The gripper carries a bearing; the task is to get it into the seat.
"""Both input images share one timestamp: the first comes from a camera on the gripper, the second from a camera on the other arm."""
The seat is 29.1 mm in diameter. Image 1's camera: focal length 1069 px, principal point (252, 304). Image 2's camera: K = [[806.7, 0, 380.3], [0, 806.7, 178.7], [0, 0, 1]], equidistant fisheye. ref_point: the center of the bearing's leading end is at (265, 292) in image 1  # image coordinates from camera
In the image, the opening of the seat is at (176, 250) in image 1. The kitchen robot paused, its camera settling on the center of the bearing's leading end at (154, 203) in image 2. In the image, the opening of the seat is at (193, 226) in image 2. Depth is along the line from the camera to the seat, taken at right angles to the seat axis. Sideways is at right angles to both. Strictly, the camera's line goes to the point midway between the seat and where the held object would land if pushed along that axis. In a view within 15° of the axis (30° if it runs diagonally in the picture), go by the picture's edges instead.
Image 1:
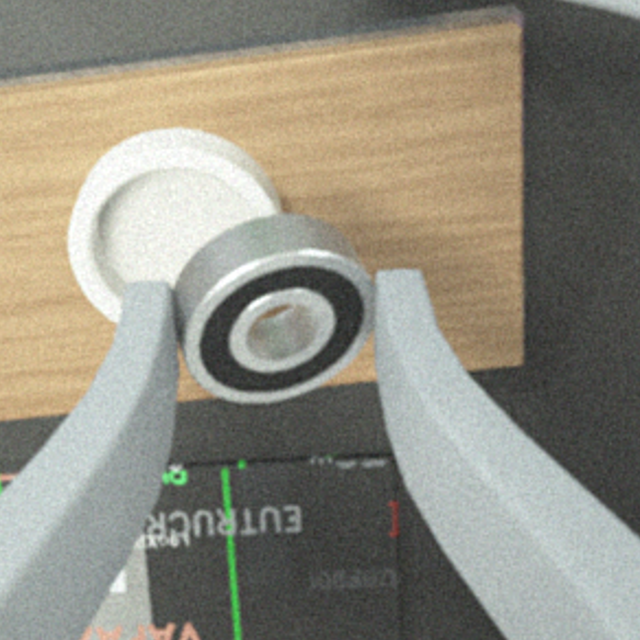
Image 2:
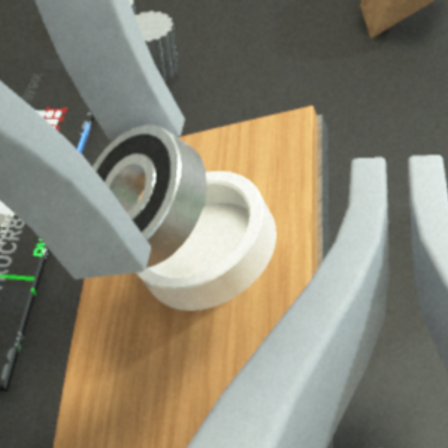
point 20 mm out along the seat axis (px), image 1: (168, 308)
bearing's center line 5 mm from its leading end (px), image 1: (275, 315)
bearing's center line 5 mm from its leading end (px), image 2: (138, 194)
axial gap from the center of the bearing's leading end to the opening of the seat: 26.2 mm
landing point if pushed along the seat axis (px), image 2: (203, 274)
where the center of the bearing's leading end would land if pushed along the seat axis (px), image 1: (263, 217)
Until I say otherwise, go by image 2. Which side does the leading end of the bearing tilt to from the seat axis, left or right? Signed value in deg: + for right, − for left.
21
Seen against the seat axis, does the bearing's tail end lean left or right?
left
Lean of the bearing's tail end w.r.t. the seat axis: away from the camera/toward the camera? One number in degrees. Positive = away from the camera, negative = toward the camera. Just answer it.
-5
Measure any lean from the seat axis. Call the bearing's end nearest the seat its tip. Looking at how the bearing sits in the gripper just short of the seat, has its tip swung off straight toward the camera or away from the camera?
Its tip has swung 5° away from the camera.
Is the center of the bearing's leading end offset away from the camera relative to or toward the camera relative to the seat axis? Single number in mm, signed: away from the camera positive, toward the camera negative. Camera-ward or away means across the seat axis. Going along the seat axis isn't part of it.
-15.3
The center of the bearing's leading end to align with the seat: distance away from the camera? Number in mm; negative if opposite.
15.3
